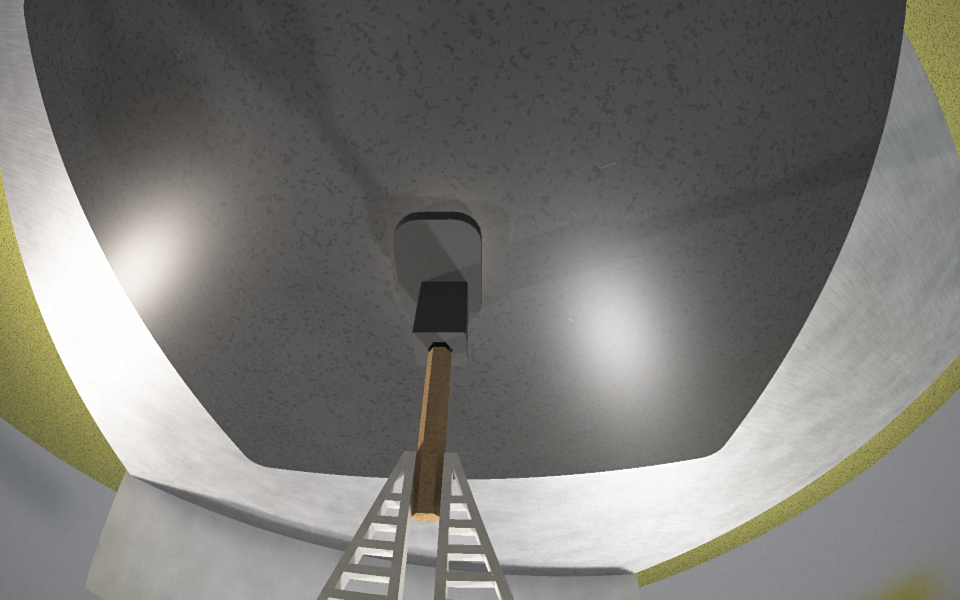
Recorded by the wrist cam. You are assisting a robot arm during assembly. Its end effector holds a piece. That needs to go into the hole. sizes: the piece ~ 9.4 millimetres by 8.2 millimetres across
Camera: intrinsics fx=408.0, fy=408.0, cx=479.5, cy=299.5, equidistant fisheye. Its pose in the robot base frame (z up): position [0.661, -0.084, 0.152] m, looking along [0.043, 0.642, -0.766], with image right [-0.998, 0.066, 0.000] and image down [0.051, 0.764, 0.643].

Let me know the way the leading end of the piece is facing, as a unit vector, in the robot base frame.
[0.00, 0.00, -1.00]
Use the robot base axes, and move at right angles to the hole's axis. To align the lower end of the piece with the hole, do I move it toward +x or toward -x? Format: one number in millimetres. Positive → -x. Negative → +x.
0
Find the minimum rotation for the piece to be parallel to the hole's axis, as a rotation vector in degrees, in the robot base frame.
[0, 0, 0]
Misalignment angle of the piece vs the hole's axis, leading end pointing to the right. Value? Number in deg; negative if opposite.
0
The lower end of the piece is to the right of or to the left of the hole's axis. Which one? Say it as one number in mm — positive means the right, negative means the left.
0
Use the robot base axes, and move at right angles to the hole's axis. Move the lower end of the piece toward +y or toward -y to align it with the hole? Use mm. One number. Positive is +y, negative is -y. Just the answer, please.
0
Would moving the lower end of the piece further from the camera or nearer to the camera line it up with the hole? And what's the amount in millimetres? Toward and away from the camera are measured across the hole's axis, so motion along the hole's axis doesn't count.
0 mm
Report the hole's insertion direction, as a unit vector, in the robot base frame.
[0.00, 0.00, -1.00]
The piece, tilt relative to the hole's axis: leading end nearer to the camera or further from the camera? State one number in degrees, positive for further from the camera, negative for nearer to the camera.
0
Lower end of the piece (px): (439, 354)
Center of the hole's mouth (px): (440, 350)
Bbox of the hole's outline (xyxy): [428, 342, 451, 357]
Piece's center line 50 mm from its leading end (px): (430, 466)
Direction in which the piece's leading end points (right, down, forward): [0.00, -0.65, 0.76]
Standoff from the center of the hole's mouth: 2 mm
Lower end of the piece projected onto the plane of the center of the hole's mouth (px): (440, 350)
